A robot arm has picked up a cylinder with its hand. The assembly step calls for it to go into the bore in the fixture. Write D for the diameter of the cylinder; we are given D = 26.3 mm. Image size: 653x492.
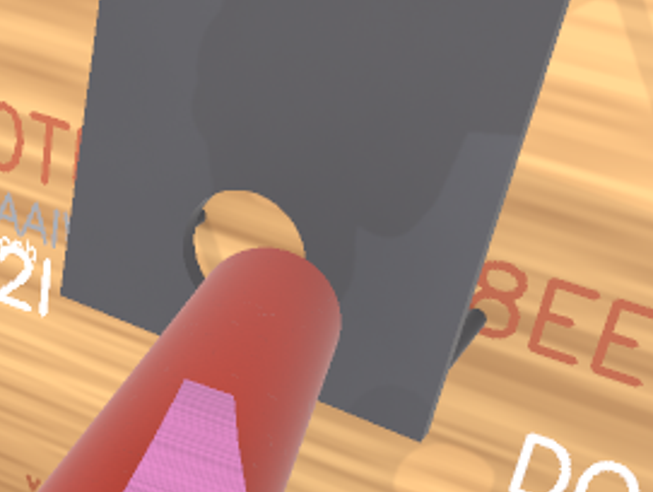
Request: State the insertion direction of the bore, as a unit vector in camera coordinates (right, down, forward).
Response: [0.44, -0.41, 0.80]
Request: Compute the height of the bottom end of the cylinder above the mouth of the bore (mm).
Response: 23.4 mm
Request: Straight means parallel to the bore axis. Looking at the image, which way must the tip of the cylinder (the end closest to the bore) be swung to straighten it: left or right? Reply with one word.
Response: right
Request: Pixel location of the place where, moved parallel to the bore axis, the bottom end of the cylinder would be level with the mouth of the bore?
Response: [317, 276]
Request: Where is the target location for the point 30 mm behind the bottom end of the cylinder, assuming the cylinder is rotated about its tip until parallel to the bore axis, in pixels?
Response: [193, 379]
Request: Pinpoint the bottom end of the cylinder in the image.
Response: [268, 316]
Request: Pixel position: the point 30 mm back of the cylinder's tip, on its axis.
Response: [238, 371]
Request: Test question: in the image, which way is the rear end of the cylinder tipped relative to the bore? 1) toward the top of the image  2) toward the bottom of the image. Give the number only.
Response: 1
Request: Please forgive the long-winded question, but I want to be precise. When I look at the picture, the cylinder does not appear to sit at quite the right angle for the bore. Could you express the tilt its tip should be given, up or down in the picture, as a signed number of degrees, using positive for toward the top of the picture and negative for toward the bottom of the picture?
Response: +5°
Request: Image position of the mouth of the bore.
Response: [242, 256]
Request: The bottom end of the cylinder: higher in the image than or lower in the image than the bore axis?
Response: lower
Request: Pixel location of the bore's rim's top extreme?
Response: [243, 190]
